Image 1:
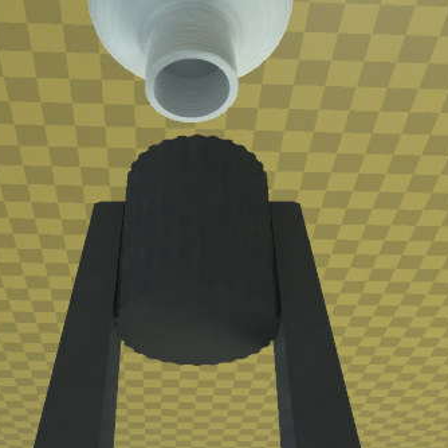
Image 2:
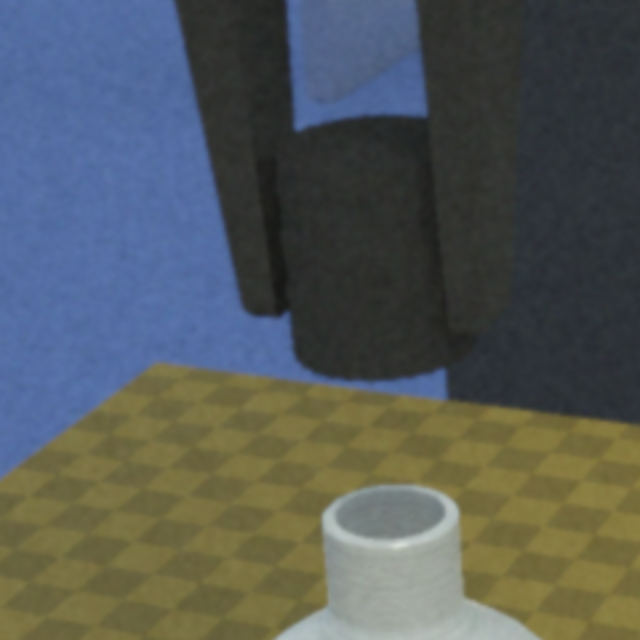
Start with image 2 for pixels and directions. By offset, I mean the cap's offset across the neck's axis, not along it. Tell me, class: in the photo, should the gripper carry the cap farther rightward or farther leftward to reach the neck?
It should carry it farther leftward.

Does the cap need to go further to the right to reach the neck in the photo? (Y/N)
N

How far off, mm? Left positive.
-1 mm
